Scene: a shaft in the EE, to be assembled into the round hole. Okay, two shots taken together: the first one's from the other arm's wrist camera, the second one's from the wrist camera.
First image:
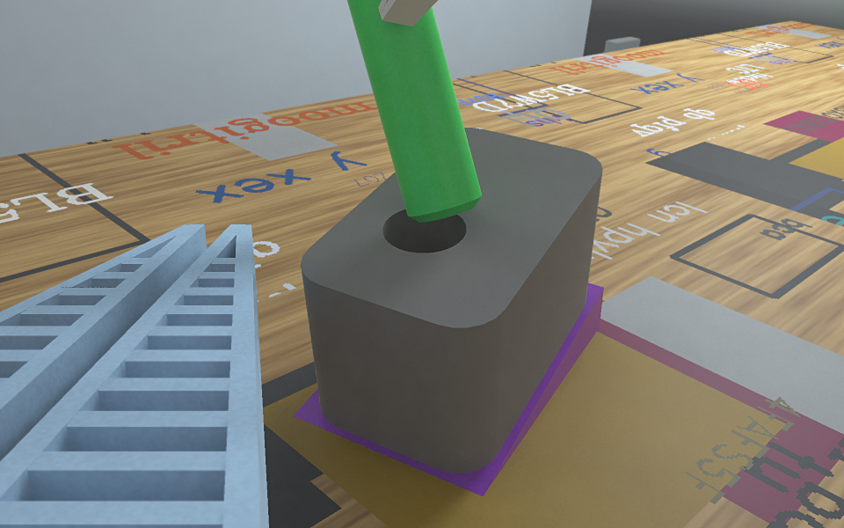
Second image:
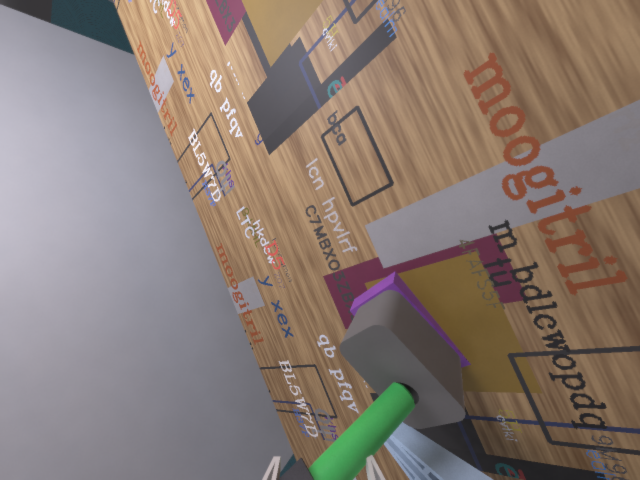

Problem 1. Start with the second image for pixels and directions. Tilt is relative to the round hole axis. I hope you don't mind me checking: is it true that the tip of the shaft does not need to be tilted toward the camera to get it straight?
Yes

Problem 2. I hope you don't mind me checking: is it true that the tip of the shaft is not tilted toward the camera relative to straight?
No

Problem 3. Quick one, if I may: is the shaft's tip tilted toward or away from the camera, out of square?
Toward

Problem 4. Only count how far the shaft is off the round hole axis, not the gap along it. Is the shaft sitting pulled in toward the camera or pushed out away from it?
Pulled in toward the camera, 5.2 mm.

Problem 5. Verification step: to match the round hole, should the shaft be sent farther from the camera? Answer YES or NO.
YES

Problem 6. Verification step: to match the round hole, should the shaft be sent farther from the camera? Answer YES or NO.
YES

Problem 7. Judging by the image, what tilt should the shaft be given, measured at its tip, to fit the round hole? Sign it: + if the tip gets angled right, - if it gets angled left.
-28°

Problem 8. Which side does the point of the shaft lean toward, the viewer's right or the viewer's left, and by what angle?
The viewer's right, 28°
